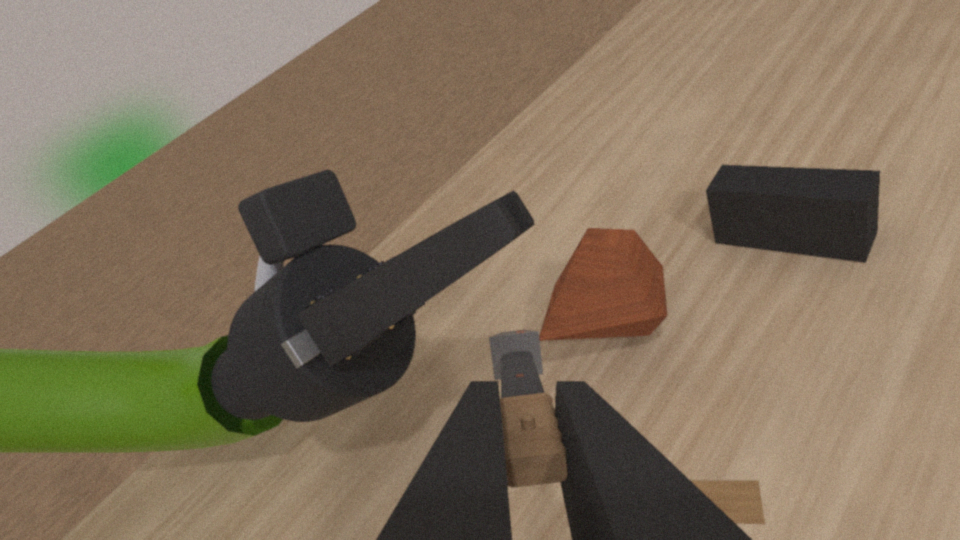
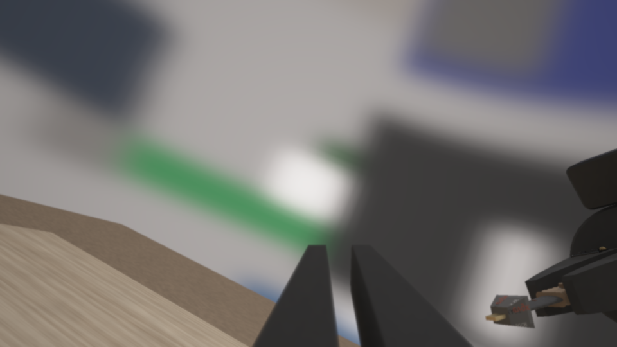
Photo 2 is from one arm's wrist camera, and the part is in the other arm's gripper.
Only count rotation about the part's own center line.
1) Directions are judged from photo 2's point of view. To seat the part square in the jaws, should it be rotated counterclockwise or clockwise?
Counterclockwise
